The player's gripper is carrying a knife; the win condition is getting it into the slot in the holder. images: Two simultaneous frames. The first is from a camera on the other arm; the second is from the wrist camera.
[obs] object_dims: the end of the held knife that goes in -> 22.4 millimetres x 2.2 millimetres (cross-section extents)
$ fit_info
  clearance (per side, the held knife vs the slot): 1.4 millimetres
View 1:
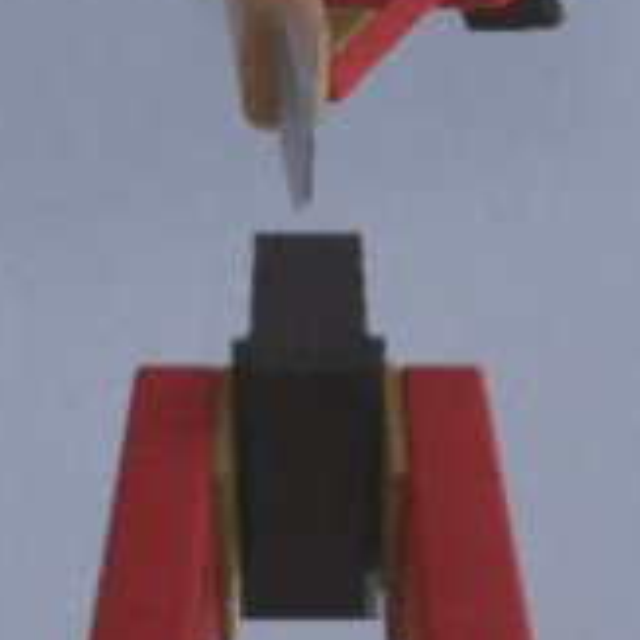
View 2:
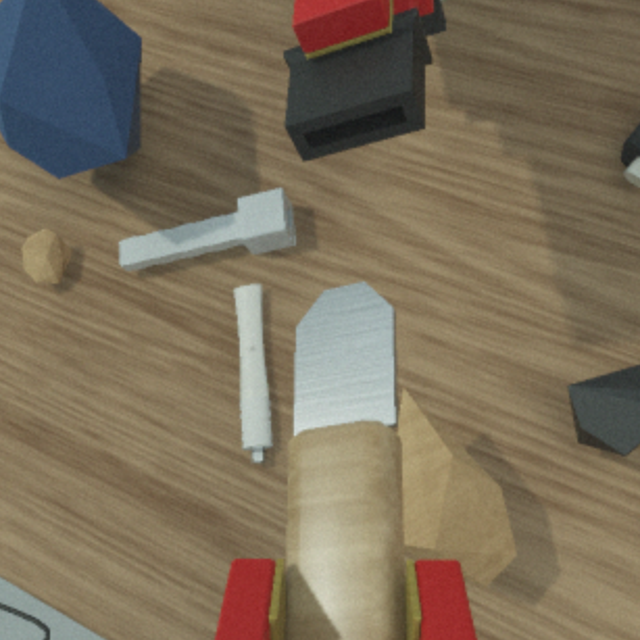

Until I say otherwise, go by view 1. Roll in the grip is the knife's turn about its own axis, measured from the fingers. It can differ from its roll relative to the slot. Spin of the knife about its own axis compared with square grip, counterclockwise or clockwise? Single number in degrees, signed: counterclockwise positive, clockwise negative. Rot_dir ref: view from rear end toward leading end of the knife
22

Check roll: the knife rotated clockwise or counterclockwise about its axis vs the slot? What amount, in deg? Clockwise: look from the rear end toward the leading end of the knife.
Counterclockwise, 2°

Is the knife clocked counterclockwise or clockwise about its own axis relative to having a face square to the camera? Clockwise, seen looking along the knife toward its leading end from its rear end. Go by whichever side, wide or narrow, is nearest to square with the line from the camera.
Counterclockwise

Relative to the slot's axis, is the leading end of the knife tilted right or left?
Right

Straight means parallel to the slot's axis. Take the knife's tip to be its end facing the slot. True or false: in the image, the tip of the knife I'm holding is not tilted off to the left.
True

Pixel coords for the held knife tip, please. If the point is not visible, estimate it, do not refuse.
(308, 170)

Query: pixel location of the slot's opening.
(308, 352)

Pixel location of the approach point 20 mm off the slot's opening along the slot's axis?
(307, 265)

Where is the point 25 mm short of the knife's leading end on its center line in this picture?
(291, 98)

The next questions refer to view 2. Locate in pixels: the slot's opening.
(354, 127)

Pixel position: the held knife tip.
(344, 287)

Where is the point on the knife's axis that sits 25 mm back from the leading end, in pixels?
(344, 391)

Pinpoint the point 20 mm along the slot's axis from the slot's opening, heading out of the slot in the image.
(351, 191)

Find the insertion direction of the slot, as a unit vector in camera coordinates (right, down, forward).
[0.06, -0.92, 0.39]

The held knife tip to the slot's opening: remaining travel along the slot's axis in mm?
47.3 mm

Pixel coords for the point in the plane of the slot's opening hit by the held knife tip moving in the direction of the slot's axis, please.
(352, 127)

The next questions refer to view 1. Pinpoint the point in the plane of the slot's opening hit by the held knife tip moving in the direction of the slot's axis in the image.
(309, 355)
